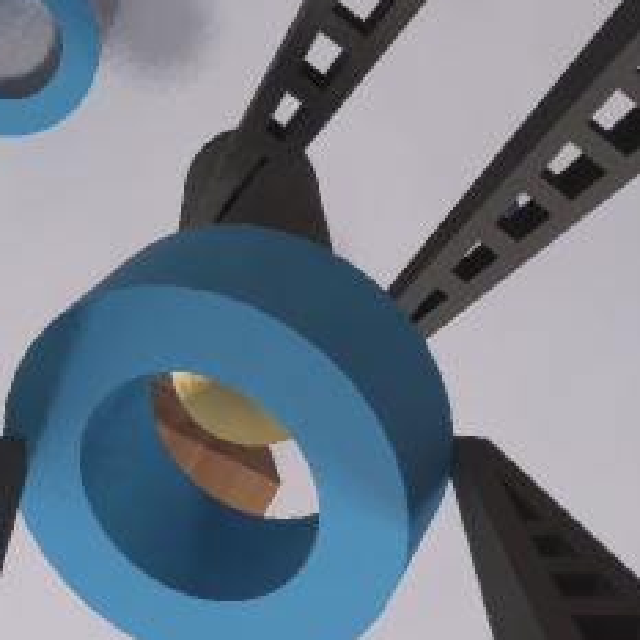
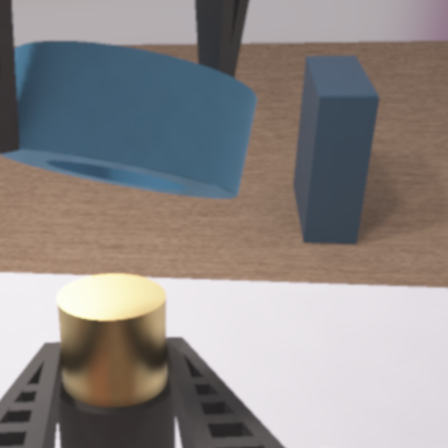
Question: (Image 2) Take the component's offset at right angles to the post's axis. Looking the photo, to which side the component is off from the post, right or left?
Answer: Right

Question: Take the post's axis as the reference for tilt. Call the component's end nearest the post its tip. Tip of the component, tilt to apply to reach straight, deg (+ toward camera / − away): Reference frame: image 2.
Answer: -20°

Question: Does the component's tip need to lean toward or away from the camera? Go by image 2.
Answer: It needs to lean away from the camera.

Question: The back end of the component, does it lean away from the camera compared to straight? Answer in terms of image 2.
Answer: Yes

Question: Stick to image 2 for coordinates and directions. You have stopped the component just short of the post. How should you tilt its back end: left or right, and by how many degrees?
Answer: Left, 13°

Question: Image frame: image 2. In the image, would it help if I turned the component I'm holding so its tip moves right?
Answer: Yes

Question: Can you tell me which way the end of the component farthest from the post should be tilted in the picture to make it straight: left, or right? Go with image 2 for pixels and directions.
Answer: Left

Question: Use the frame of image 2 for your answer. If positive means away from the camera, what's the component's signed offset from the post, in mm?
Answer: -2.5 mm
